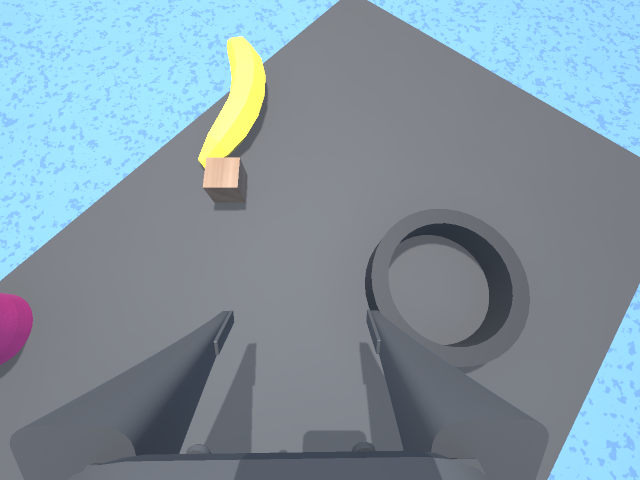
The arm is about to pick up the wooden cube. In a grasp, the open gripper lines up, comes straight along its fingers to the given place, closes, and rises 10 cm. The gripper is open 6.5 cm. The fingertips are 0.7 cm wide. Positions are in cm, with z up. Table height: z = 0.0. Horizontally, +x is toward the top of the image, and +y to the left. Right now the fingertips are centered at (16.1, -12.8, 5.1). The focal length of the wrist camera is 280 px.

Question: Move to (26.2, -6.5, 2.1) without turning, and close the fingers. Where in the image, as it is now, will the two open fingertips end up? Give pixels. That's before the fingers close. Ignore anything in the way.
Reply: (167, 167) and (261, 167)

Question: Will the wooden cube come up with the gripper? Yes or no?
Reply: Yes
